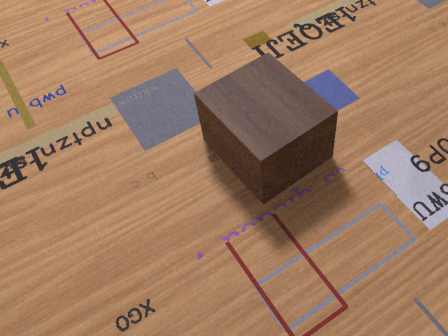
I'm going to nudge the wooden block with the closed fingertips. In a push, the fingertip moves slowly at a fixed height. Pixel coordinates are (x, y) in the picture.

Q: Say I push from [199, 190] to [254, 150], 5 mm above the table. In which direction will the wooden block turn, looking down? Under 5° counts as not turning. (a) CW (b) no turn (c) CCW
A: b

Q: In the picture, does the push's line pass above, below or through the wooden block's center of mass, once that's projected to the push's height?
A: Through it

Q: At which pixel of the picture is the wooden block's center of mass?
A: [266, 126]
